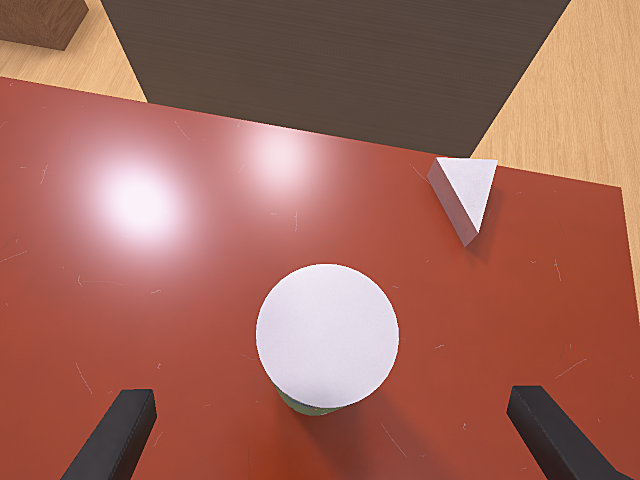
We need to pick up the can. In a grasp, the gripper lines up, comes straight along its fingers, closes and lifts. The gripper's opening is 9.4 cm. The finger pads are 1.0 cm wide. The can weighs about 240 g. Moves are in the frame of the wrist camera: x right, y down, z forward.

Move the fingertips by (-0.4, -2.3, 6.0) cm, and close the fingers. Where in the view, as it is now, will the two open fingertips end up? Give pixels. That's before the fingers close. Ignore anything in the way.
(203, 288) and (432, 289)

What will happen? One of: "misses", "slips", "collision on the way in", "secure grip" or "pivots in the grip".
secure grip

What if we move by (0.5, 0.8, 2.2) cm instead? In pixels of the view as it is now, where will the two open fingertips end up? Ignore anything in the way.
(197, 403) and (492, 399)

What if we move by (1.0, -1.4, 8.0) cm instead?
(248, 302) and (453, 302)

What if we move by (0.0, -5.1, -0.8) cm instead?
(141, 204) and (524, 209)

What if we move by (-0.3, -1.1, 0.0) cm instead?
(142, 362) and (497, 359)

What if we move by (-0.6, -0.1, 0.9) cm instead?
(146, 387) and (474, 384)

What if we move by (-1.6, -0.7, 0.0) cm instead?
(93, 375) and (450, 372)
